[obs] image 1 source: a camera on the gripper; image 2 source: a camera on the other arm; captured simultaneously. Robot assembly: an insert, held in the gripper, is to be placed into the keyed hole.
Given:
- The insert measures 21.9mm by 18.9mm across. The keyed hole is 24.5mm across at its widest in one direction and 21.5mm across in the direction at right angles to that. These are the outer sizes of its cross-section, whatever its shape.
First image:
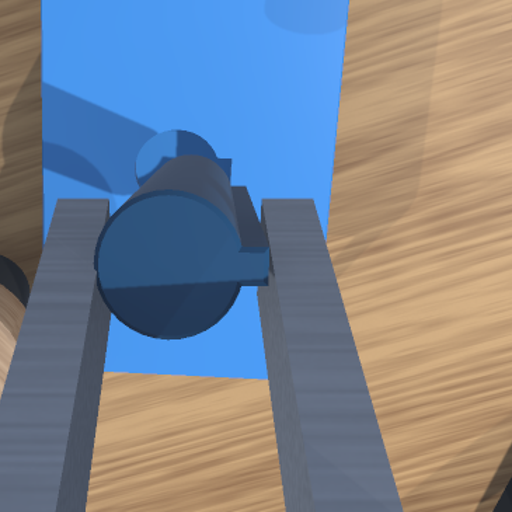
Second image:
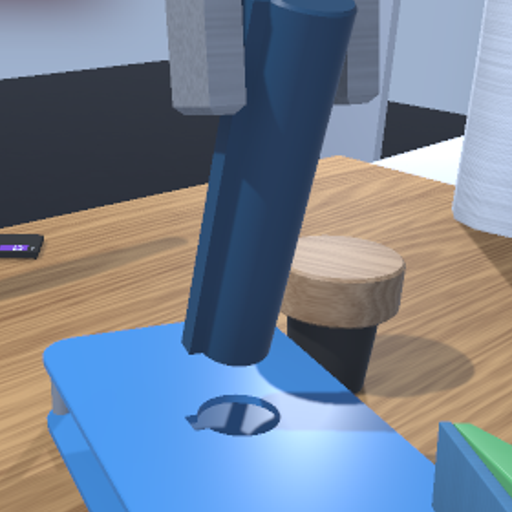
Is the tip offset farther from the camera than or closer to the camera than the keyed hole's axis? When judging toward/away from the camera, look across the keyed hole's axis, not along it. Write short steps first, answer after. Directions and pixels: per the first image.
The first image: tip at [190, 195], keyed hole at [177, 170]
The second image: tip at [231, 343], keyed hole at [239, 414]
Let g be the gap along the axis, d the offset away from the first image's camera, and s the offset to the right in the first image
s ≈ 3.7 mm
In the first image it looks 5.5 mm out along the axis: 0.31 g + 0.95 d - 0.03 s = 5.5
In the second image it looks 17.1 mm out along the axis: 0.87 g + 0.45 d - 0.21 s = 17.1
Solving: g = 21.0 mm, d = -1.0 mm
Final answer: closer
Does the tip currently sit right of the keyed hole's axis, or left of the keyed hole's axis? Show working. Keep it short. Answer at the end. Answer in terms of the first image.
Tip at [190, 195], keyed hole at [177, 170]
Gap along the axis ≈ 21.3 mm
Pushed straight in, it lands at [191, 167]
Its miss has a component of 14.5 px right
Scale that way ≈ 3.94 px/mm
Offset = 14.5 / 3.94 = 3.7 mm
Final answer: right
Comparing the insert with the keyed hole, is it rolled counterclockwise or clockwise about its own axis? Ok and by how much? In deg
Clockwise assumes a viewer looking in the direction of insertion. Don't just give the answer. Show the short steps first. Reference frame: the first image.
Across its tip, its midline runs from [145, 195] to [236, 196]
Matched to the keyed hole, that would run from [145, 193] to [236, 198]
So it's rolled about 2° counterclockwise
Final answer: counterclockwise, 2°
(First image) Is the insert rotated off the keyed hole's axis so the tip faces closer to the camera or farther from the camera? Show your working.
If it were straight, the insert would be seen about 20° from end-on
It's seen about 6° from end-on
Its rear end leans 20 - 6 = 14° closer to the camera, so its tip points farther from the camera
Final answer: farther
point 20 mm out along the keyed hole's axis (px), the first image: [174, 197]
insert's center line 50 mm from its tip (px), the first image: [180, 228]
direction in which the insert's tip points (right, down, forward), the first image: [0.05, -0.03, 1.00]
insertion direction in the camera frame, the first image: [0.03, -0.27, 0.96]
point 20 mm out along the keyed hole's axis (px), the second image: [243, 344]
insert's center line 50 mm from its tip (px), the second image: [273, 152]
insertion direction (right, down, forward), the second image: [-0.04, 0.87, 0.50]
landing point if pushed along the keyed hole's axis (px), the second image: [227, 419]
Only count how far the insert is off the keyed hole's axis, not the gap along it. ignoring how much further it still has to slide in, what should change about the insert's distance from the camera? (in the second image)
make it farther
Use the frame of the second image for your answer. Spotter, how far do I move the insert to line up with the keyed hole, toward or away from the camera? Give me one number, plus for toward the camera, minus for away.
-2.6 mm
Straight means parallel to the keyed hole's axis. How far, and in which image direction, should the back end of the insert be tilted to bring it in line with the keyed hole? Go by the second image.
8° to the left
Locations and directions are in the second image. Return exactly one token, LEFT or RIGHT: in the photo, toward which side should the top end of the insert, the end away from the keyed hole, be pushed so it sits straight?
LEFT
